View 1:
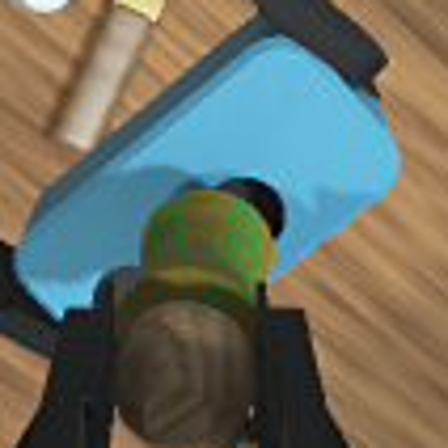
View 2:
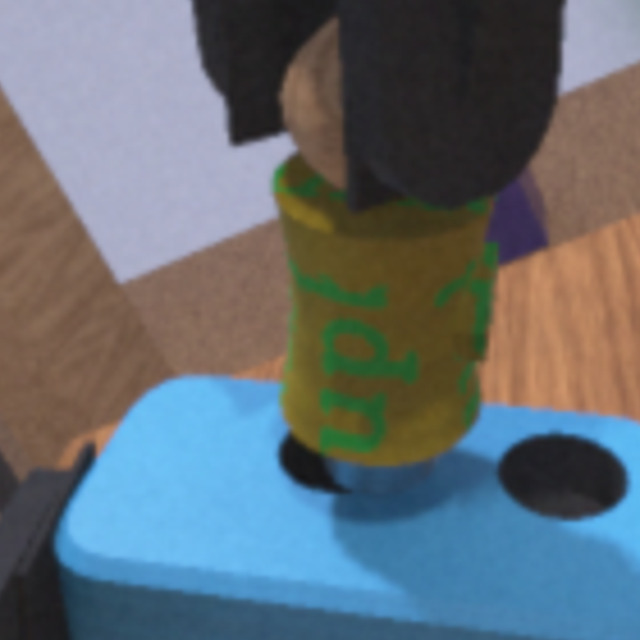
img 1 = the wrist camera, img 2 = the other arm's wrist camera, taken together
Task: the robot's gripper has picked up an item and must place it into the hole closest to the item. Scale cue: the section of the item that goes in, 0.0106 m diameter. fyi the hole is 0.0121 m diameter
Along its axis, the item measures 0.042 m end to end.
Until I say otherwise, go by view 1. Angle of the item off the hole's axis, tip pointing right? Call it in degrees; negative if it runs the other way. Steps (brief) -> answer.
Tip at [210, 229]
30 mm back along its center line: [188, 347]
If it were straight, that would be at [206, 351]
The difference has a component of 17.3 px left
At about 9.03 px/mm, that's 17.3 / 9.03 = 1.9 mm
Its back end leans asin(1.9 / 30) = 4° that way, so its tip points right
=> 4

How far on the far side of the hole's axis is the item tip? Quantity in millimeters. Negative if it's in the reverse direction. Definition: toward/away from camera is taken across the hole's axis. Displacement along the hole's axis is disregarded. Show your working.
View 1: tip at [210, 229], hole at [243, 216]
View 2: tip at [379, 455], hole at [341, 450]
Let g be the gap along the axis, d the offset away from view 1's camera, and s the offset to the right in view 1
s ≈ -4.5 mm
In view 1 it looks 1.6 mm out along the axis: 0.43 g + 0.9 d + 0.03 s = 1.6
In view 2 it looks -0.7 mm out along the axis: 0.78 g + 0.35 d + 0.52 s = -0.7
Solving: g = 1.6 mm, d = 1.2 mm
=> 1.2
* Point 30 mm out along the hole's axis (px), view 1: [246, 334]
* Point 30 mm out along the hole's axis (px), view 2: [330, 160]
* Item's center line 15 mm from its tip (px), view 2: [382, 321]
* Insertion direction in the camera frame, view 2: [0.00, 0.90, 0.43]
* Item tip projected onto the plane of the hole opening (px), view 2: [380, 469]
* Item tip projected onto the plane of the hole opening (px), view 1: [211, 223]

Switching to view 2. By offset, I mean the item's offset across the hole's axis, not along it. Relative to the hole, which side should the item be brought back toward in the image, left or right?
Left

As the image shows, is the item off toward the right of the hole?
Yes
